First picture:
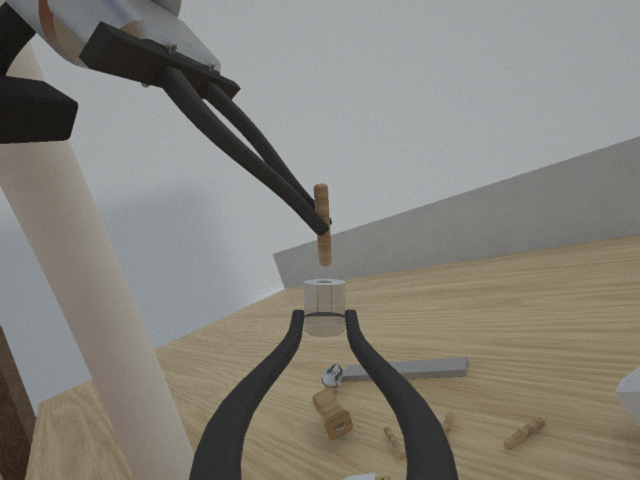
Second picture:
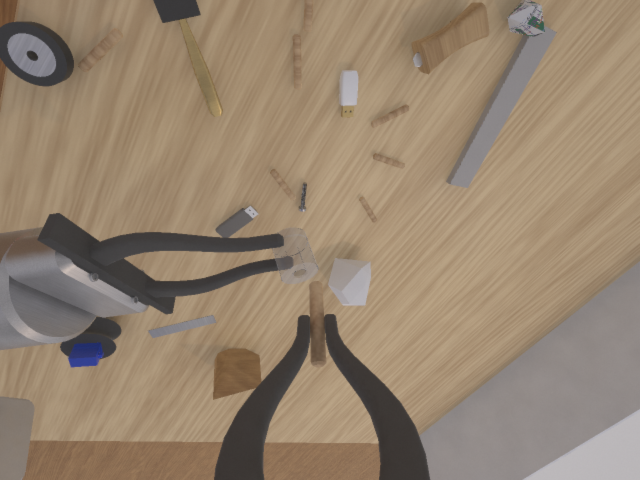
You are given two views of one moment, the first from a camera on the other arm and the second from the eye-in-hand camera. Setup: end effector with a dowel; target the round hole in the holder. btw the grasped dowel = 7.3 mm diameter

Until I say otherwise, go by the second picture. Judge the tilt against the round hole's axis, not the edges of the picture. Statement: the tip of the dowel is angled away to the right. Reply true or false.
true

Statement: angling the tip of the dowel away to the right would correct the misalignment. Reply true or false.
false

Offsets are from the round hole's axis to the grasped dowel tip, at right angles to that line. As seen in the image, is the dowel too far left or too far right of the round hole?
Too far right

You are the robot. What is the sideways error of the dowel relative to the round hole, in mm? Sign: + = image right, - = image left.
+6.4 mm

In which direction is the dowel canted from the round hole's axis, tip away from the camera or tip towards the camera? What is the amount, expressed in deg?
away, 3°

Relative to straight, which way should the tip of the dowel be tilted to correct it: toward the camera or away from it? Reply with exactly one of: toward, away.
toward

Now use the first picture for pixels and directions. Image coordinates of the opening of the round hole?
(324, 281)

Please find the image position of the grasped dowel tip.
(325, 264)

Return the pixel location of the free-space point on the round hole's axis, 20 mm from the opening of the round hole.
(324, 243)

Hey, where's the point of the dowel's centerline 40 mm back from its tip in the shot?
(320, 190)

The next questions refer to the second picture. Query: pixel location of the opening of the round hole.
(300, 273)

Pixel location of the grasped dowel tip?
(315, 282)

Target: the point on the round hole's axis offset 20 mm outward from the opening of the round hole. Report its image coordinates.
(311, 306)

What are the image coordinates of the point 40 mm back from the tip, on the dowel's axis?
(318, 359)

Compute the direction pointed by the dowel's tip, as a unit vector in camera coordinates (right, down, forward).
[-0.05, -0.81, 0.58]

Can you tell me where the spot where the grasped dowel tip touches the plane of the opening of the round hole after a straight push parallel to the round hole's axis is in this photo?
(311, 270)

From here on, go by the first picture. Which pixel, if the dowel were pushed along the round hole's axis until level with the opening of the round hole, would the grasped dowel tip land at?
(325, 280)
